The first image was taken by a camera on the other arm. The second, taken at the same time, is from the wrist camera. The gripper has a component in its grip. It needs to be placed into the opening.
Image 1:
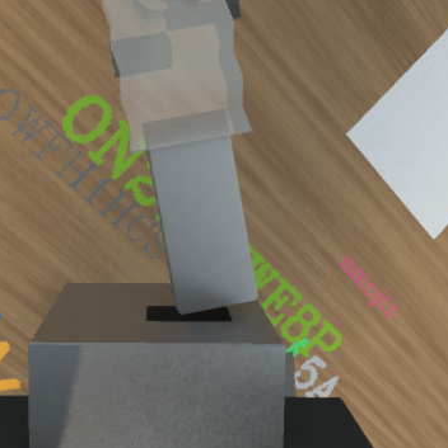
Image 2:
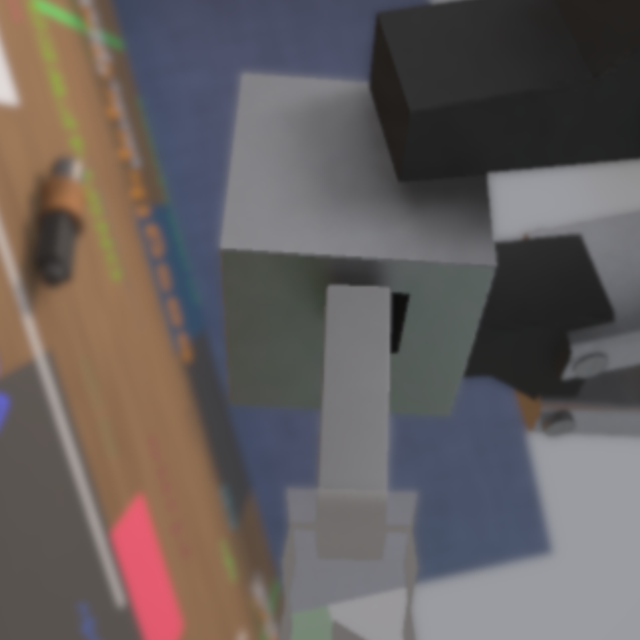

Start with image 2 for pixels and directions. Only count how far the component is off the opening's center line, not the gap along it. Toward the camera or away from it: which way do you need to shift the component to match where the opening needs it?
Away
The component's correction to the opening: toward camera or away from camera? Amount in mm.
Away from camera, 3 mm.
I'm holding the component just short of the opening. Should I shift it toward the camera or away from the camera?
I should shift it away from the camera.
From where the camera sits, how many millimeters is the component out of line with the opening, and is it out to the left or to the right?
1 mm, to the left
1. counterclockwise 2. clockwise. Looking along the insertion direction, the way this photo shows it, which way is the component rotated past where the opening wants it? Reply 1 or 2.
1
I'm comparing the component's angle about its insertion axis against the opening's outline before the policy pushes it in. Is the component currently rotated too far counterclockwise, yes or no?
Yes.
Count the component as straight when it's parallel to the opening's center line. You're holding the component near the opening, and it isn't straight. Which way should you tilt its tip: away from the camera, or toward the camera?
away
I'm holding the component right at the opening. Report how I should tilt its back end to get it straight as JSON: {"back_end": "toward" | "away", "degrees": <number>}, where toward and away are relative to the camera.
{"back_end": "toward", "degrees": 11}
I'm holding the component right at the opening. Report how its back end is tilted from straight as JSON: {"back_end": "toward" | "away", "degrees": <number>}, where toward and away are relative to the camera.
{"back_end": "away", "degrees": 11}
